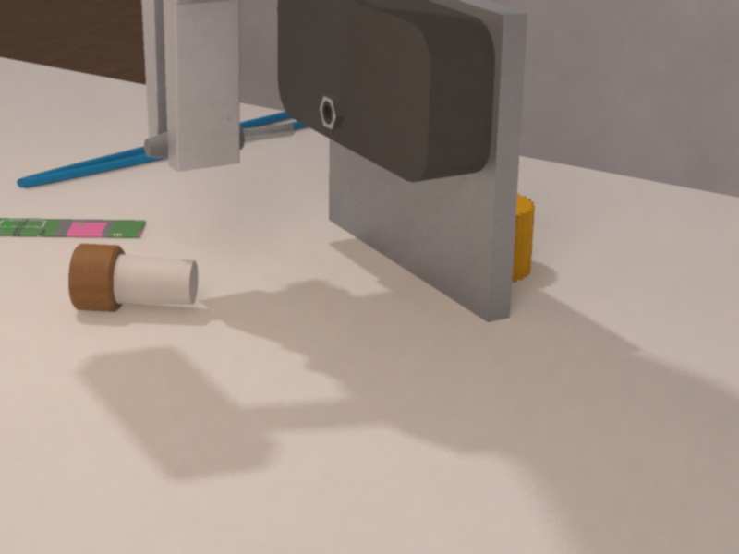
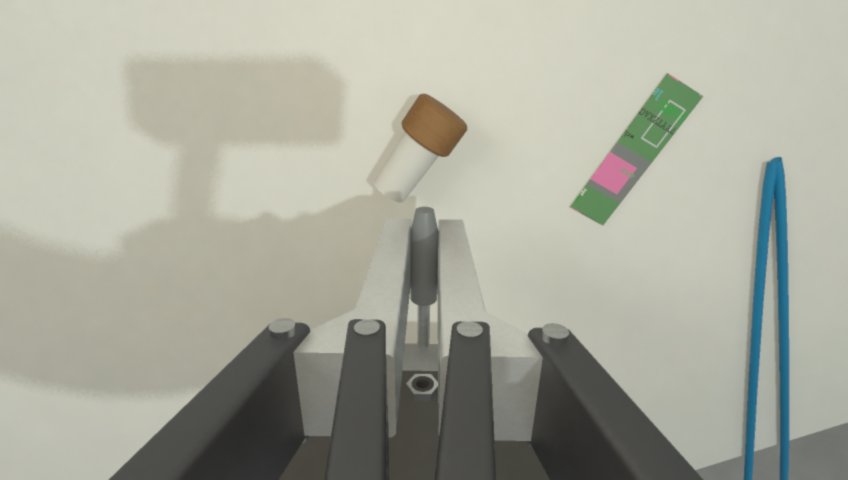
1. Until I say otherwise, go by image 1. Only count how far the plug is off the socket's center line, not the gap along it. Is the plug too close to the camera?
No.

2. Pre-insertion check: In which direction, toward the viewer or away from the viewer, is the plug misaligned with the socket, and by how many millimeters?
Away from the viewer, 1.2 mm

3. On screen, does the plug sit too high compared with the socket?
No

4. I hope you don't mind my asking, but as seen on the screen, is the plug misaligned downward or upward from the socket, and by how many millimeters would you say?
Downward, 3.8 mm

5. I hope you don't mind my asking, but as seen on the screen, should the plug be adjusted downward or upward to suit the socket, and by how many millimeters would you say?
Upward, 3.8 mm
